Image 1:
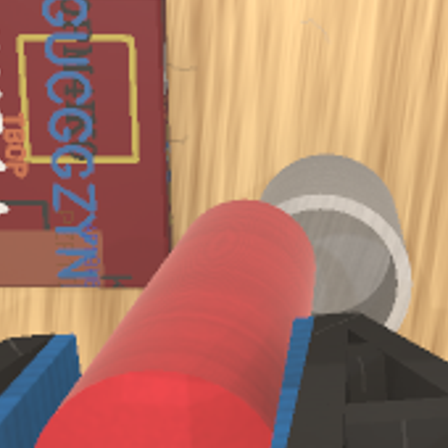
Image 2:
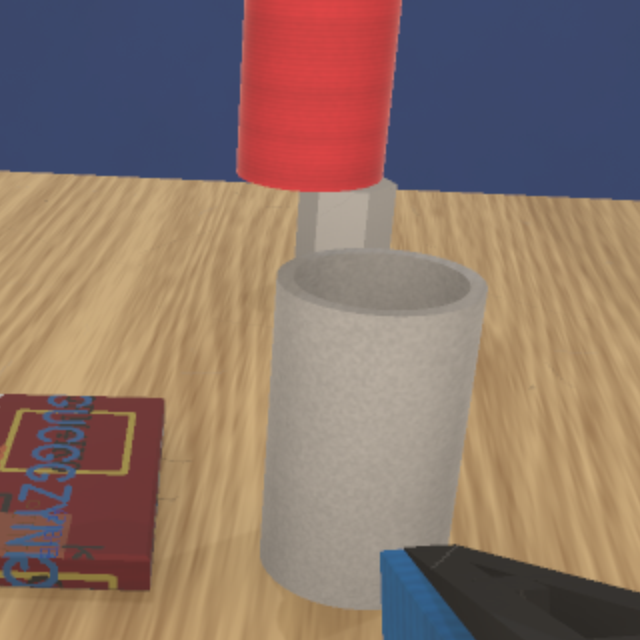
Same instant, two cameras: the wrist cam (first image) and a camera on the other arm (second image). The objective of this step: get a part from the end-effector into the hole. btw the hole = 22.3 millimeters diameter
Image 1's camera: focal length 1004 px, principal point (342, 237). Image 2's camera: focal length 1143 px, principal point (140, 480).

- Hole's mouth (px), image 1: (320, 284)
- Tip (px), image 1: (246, 267)
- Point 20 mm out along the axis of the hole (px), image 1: (316, 326)
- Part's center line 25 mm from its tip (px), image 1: (224, 324)
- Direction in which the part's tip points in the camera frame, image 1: [0.00, -0.22, 0.98]
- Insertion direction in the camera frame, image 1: [0.01, -0.22, 0.98]
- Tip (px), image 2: (309, 173)
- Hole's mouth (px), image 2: (380, 279)
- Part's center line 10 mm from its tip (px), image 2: (315, 91)
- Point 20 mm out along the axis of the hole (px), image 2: (398, 118)
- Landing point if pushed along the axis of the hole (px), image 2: (302, 264)
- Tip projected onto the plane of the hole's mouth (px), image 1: (254, 247)
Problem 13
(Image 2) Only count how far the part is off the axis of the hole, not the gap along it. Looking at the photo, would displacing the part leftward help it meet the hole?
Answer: No
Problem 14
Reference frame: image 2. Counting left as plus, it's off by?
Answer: 10.2 mm
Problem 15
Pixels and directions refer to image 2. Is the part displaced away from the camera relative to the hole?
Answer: Yes
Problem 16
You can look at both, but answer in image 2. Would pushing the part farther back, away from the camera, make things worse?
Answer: Yes
